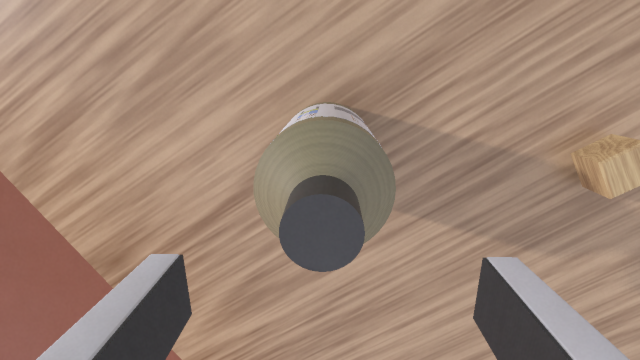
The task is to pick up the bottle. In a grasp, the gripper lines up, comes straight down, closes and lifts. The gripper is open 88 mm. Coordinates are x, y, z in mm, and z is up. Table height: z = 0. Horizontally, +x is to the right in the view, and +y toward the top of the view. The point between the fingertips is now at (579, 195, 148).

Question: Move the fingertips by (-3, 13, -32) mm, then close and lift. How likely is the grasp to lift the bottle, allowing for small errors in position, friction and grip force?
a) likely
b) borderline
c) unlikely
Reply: a
